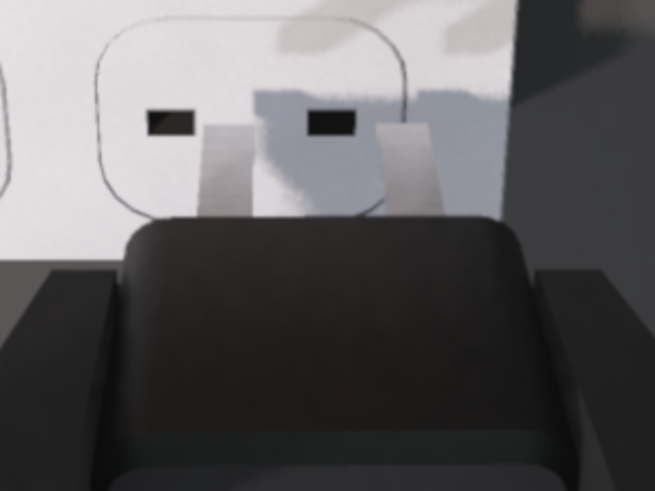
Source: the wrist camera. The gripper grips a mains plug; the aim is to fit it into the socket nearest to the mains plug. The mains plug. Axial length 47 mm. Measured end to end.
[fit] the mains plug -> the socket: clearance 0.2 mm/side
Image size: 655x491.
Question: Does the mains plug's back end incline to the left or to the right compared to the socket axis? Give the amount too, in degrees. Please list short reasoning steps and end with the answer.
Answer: Leading end at [315, 134]
30 mm back along its center line: [327, 338]
If it were straight, that would be at [324, 337]
The difference has a component of 2.2 px to the right
At about 9.78 px/mm, that's 2.2 / 9.78 = 0.2 mm
Its back end leans asin(0.2 / 30) = 0° that way
=> 0°
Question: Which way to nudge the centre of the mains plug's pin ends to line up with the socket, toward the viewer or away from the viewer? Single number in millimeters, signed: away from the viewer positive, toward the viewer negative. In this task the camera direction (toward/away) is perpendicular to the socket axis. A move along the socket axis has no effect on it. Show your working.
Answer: Leading end at [315, 134], socket at [251, 123]
Gap along the axis ≈ 9.7 mm
Pushed straight in, it lands at [313, 84]
Its miss has a component of 38.5 px toward the viewer
Scale that way ≈ 6.17 px/mm
Offset = 38.5 / 6.17 = 6.2 mm
=> 6.2
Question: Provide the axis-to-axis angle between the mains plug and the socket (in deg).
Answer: 0
